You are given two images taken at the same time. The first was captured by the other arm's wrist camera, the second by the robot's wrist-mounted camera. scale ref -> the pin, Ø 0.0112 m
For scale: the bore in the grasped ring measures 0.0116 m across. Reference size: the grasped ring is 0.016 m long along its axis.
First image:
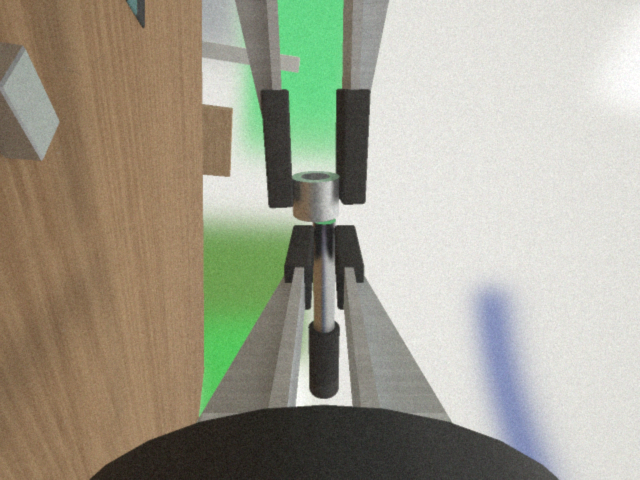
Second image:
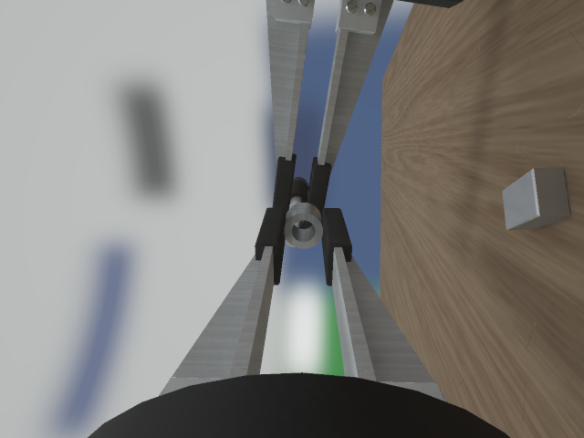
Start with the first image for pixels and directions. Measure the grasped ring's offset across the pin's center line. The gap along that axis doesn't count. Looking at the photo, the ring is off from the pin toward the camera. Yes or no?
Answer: Yes
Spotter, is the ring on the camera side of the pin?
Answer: Yes
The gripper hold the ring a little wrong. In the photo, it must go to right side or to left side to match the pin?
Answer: Right side
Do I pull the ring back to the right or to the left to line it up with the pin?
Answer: right
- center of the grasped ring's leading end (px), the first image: (315, 214)
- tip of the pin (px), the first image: (324, 220)
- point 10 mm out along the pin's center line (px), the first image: (324, 199)
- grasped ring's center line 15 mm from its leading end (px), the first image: (315, 178)
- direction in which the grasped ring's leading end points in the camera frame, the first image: [0.00, 0.91, 0.41]
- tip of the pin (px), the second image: (293, 238)
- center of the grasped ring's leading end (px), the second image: (303, 219)
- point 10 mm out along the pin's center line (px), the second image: (293, 246)
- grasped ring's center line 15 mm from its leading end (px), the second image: (303, 230)
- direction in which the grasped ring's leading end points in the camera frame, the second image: [0.03, -0.37, 0.93]
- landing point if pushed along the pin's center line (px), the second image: (303, 213)
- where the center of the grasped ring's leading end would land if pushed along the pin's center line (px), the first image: (316, 233)
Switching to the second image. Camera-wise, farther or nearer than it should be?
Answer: Nearer
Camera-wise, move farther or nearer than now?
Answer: Farther
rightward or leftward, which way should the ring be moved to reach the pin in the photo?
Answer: leftward
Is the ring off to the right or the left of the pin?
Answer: It's off to the right.
